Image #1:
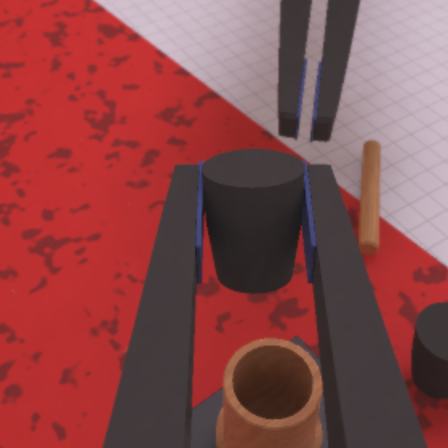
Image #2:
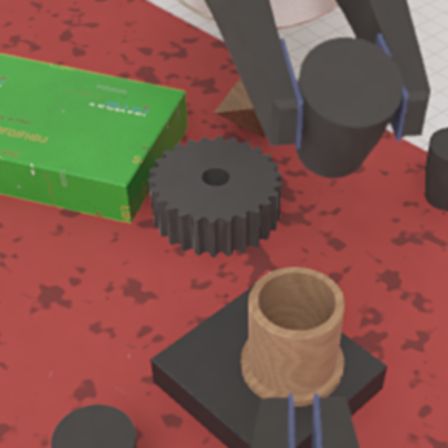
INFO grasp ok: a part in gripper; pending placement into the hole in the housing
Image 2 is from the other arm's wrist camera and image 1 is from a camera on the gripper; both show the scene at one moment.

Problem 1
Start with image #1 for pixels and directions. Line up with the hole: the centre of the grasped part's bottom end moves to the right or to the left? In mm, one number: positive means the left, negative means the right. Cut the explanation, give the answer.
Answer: -5.4
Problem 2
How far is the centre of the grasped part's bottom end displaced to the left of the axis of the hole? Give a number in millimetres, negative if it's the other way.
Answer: 5.4
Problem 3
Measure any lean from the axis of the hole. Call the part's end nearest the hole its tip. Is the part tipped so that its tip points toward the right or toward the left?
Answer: Its tip points toward the right.
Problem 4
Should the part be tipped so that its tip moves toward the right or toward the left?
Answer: Its tip should move toward the left.
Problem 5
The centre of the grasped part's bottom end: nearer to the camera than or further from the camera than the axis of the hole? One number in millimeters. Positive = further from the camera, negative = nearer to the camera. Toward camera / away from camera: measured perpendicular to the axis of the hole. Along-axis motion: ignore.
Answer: -3.8
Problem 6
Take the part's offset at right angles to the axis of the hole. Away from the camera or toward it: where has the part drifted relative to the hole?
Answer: Toward it
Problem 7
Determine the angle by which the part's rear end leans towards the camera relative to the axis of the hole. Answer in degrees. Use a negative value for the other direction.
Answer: -21
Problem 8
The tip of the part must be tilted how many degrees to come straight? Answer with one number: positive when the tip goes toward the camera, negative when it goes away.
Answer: -21°
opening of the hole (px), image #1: [272, 380]
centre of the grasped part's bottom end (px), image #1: [254, 273]
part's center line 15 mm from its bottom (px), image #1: [253, 206]
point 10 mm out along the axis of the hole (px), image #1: [274, 358]
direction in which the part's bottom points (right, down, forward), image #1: [0.02, 0.96, 0.29]
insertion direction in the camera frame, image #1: [-0.02, 0.79, 0.62]
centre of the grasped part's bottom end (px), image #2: [330, 146]
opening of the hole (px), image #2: [296, 300]
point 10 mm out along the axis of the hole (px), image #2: [298, 273]
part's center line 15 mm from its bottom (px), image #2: [343, 107]
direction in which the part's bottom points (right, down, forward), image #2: [-0.13, 0.32, 0.94]
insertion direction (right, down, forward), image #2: [-0.05, 0.64, 0.77]
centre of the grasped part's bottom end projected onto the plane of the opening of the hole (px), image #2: [316, 289]
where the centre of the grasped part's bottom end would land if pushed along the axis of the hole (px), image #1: [250, 393]
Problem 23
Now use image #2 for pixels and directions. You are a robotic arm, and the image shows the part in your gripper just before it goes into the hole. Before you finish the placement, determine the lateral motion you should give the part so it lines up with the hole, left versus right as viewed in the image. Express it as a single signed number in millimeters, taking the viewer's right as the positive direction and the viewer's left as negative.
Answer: -4.8 mm
